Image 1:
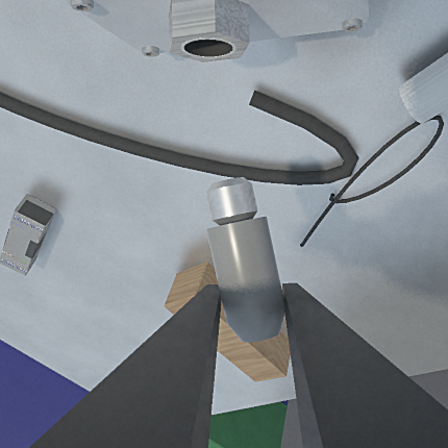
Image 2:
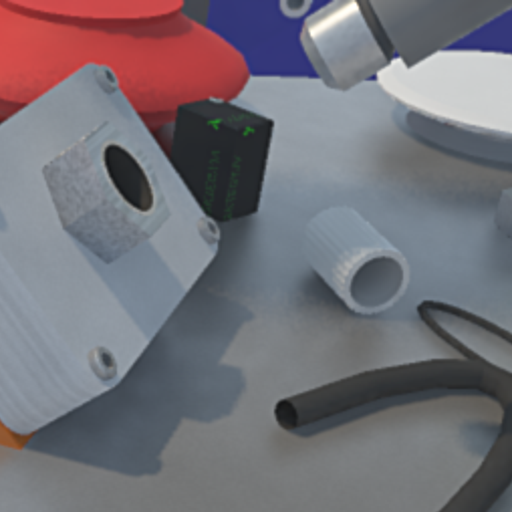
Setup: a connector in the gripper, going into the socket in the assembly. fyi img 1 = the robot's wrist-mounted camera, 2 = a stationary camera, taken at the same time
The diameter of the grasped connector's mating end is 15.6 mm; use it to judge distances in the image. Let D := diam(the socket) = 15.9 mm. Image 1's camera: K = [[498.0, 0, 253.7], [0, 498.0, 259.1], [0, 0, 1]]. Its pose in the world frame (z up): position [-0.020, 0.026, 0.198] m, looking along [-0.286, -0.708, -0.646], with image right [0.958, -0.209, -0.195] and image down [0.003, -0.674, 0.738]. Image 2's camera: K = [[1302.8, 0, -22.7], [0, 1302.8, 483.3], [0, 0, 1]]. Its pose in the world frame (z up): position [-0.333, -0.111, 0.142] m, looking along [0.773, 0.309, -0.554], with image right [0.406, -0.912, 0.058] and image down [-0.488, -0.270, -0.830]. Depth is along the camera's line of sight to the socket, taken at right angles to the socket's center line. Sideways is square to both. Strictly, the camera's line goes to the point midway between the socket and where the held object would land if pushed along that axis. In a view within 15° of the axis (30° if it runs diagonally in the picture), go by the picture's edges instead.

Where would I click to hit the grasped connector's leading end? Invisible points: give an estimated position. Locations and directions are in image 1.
[227, 181]
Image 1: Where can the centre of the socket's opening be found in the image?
[208, 48]
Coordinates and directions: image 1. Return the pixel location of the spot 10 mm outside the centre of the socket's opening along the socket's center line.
[209, 79]
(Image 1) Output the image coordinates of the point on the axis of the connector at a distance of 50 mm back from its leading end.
[258, 327]
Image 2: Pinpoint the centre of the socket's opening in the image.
[128, 177]
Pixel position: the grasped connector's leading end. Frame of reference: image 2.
[314, 62]
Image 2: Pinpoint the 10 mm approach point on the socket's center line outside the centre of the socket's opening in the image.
[166, 152]
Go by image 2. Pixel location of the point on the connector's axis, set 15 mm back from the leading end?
[387, 17]
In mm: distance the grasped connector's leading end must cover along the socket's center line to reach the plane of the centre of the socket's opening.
43 mm
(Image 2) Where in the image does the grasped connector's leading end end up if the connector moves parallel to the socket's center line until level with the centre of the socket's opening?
[141, 178]
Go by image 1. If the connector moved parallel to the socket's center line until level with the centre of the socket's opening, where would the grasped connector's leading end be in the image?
[225, 48]
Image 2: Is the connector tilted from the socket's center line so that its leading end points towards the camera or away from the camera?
towards
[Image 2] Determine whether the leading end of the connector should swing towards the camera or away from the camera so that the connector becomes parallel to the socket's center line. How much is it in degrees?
away, 11°
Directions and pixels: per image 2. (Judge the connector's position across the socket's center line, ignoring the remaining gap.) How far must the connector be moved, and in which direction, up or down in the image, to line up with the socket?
2 mm up
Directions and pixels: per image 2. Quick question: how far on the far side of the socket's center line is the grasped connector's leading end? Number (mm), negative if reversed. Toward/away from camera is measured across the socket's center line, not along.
5
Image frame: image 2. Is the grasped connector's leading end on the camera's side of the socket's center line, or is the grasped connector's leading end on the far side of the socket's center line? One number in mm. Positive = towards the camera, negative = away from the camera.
-5
